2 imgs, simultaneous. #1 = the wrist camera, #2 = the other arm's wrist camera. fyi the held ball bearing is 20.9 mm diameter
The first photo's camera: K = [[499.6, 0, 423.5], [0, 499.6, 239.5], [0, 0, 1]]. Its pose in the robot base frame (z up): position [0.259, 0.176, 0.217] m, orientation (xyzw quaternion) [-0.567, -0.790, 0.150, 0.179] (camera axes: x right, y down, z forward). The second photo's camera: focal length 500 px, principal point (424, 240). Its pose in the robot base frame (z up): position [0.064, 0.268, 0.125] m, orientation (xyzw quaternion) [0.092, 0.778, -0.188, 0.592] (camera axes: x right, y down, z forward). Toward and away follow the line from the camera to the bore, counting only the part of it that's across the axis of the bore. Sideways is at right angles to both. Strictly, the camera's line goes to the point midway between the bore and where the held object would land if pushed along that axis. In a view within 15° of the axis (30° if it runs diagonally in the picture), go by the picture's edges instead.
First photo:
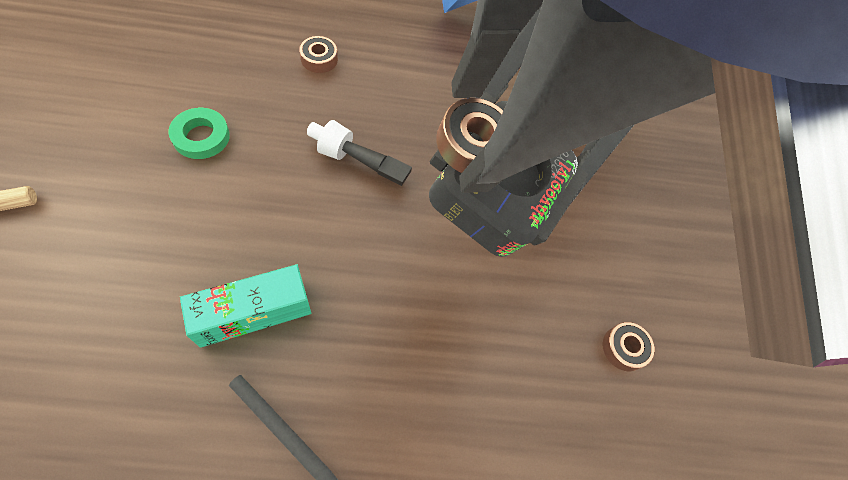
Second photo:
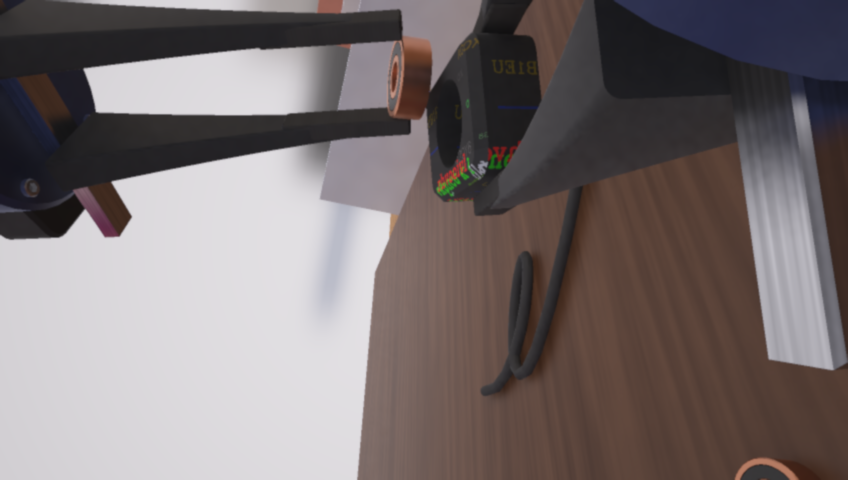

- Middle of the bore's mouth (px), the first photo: (519, 162)
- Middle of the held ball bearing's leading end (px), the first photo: (471, 143)
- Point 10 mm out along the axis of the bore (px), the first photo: (536, 147)
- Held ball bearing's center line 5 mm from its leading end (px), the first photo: (477, 134)
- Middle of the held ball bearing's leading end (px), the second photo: (421, 80)
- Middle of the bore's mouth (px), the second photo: (448, 124)
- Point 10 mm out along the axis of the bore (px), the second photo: (409, 124)
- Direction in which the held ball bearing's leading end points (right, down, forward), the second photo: [0.97, 0.03, 0.26]
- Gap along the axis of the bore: 3.7 mm
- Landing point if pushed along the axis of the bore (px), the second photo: (434, 80)
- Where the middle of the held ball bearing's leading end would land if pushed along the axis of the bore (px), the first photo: (466, 149)

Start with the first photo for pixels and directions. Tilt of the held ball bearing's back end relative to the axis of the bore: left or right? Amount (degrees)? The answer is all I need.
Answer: 5° left

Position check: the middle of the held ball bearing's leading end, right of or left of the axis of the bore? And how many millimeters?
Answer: 14.0 mm left

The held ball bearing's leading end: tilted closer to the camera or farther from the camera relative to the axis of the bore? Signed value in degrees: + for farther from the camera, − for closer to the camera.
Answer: -1

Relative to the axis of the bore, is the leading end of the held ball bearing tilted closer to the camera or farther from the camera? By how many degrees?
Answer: 1° closer
